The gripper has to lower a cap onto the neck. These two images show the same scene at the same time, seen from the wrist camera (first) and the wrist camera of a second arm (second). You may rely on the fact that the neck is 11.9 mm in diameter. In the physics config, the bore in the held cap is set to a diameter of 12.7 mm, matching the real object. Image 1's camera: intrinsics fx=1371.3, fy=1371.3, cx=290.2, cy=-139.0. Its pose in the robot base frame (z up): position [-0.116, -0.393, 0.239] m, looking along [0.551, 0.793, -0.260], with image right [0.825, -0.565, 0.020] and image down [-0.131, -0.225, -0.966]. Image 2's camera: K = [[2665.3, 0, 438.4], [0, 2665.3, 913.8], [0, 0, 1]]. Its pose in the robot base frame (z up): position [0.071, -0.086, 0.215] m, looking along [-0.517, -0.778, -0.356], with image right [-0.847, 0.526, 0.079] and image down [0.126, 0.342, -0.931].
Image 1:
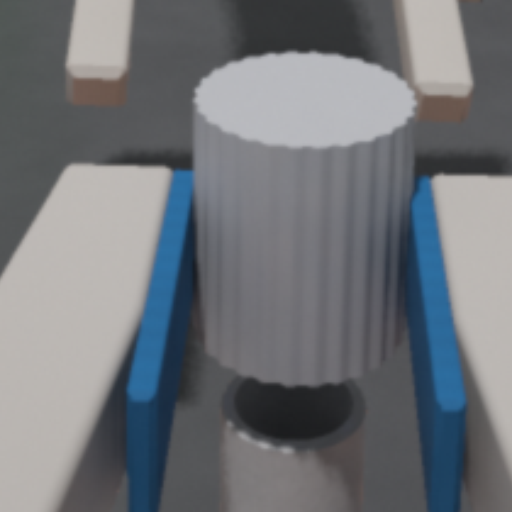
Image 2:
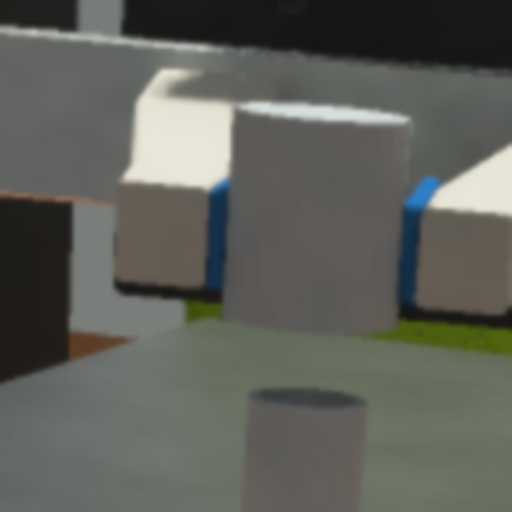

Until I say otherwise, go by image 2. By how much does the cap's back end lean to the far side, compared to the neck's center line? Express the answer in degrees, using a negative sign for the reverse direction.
0
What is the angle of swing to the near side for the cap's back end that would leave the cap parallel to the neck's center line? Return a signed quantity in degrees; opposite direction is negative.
0
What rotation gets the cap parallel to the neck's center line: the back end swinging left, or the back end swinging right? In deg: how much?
0°
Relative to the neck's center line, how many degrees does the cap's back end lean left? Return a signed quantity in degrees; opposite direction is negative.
0
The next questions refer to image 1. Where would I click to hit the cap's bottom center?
[299, 319]
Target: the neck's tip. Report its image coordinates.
[293, 400]
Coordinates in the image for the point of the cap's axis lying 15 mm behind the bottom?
[303, 149]
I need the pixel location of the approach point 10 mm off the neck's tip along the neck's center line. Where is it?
[296, 292]
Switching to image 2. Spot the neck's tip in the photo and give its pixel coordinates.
[307, 397]
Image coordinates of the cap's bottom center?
[309, 320]
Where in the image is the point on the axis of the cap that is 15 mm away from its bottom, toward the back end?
[319, 161]
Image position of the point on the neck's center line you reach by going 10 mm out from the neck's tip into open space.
[314, 294]
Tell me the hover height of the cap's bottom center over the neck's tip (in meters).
0.0075 m
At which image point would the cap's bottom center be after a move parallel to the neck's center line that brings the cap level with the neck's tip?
[304, 397]
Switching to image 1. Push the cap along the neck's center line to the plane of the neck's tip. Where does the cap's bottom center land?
[297, 400]
